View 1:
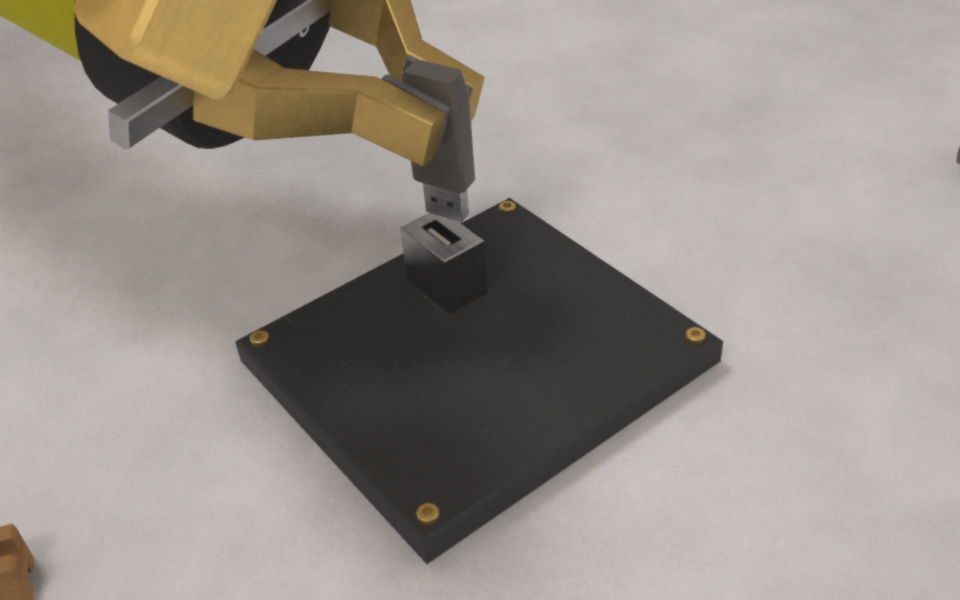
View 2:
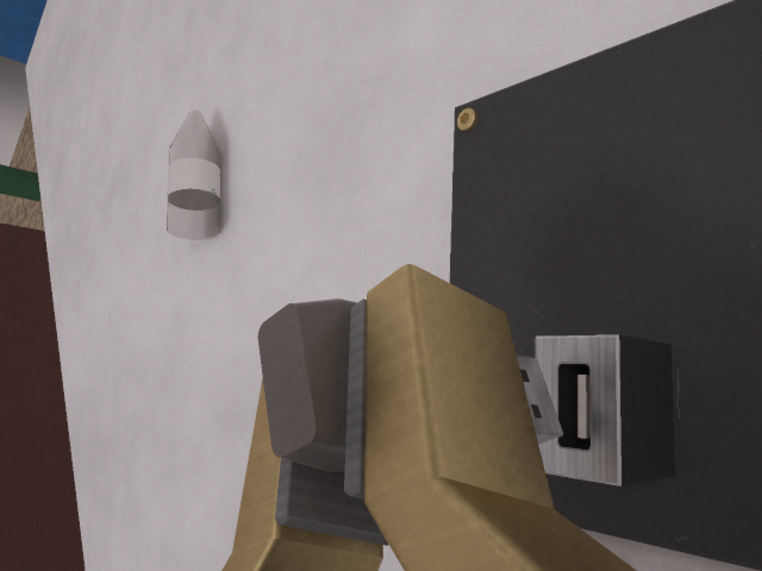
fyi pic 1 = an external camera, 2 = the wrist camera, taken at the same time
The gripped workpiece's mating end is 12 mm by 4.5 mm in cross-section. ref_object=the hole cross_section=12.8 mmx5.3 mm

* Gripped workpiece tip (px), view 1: [447, 213]
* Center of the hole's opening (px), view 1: [441, 233]
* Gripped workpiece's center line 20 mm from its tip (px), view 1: [441, 156]
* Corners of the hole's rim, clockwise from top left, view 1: [421, 227], [435, 219], [462, 239], [447, 247]
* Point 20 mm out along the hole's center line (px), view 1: [435, 175]
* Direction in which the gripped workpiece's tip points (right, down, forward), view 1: [0.06, 0.72, 0.69]
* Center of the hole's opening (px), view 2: [574, 405]
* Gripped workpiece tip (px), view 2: [538, 400]
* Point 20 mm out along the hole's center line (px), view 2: [497, 405]
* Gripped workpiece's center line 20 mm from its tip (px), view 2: [455, 393]
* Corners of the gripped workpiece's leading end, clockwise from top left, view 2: [513, 368], [537, 357], [564, 435], [538, 444]
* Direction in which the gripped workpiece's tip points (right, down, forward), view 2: [0.71, 0.18, 0.69]
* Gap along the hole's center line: 6.3 mm
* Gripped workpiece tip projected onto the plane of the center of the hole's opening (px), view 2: [559, 400]
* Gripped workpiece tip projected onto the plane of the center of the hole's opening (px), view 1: [449, 230]

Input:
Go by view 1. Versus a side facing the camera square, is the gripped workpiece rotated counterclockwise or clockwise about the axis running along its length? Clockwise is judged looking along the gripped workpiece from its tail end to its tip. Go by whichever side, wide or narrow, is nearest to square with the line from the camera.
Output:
Clockwise

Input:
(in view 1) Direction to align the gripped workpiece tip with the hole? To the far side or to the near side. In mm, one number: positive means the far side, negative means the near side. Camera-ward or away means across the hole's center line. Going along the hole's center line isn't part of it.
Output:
-0.8

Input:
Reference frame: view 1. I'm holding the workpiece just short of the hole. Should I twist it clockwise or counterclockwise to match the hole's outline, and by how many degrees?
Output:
Clockwise, 23 degrees.

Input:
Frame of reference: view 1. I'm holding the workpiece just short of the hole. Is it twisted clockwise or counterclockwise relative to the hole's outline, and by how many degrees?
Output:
Counterclockwise, 23 degrees.

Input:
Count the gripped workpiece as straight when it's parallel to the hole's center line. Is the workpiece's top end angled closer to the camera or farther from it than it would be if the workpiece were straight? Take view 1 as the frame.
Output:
It's angled closer to the camera.

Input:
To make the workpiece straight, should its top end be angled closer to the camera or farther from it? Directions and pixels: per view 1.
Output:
It should be angled farther from the camera.

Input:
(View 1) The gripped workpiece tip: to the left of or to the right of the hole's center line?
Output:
Right

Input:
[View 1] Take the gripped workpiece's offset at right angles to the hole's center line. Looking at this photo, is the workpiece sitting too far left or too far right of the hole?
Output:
It's sitting too far right.

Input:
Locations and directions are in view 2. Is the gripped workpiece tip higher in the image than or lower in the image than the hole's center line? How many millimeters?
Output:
0.7 mm higher

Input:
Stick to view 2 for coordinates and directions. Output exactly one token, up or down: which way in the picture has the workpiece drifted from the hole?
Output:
up
